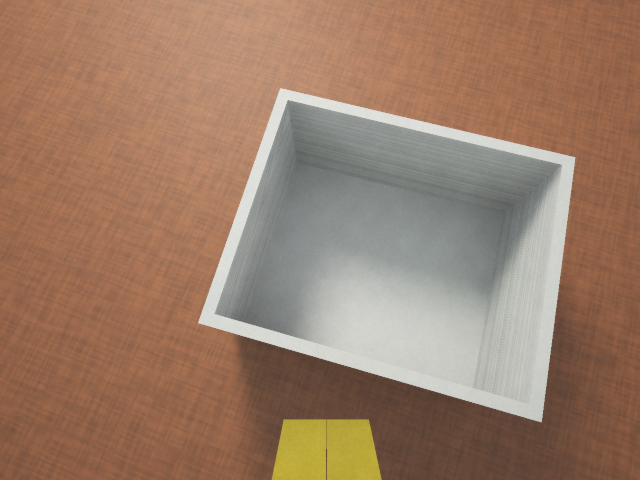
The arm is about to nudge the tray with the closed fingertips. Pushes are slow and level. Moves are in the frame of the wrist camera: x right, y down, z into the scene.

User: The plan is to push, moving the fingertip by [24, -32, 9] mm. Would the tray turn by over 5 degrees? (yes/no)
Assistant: yes

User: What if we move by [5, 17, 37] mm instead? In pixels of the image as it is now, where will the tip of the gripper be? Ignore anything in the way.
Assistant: [337, 438]

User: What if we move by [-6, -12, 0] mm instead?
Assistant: [308, 402]

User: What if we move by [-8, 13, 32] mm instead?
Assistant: [305, 435]

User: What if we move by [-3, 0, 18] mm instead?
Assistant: [317, 416]
